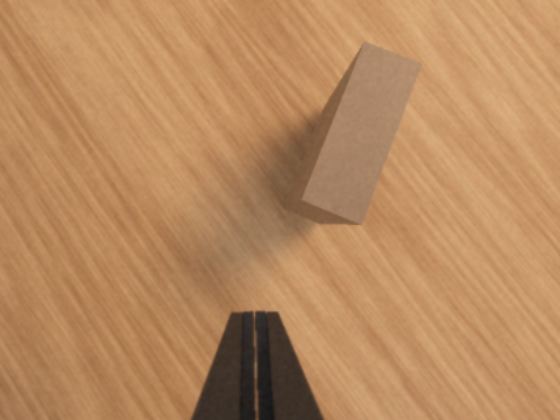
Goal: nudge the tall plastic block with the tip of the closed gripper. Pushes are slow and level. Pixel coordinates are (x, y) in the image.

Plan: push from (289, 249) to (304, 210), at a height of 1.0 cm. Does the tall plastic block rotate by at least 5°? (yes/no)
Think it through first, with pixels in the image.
In the image, it goes mostly up.
The center of mass is at (337, 151). Projected to the push's height, it's at (323, 163).
The push's line passes through the center of mass.
Pushing up, through the center of mass, slides it with almost no turn.
Answer: no
